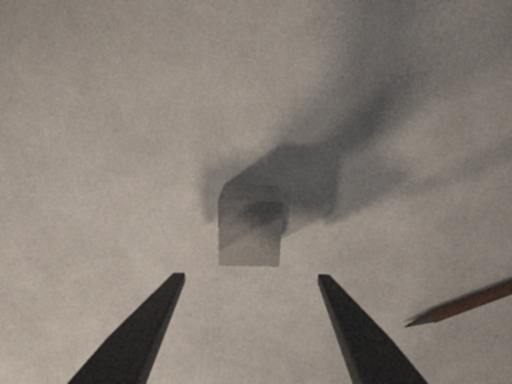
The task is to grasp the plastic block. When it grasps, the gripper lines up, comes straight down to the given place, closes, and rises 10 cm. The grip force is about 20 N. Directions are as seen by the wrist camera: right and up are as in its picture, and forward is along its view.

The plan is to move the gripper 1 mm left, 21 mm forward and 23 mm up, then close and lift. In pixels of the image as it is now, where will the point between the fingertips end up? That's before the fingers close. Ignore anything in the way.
(250, 235)

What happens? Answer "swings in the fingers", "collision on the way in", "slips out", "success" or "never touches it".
success
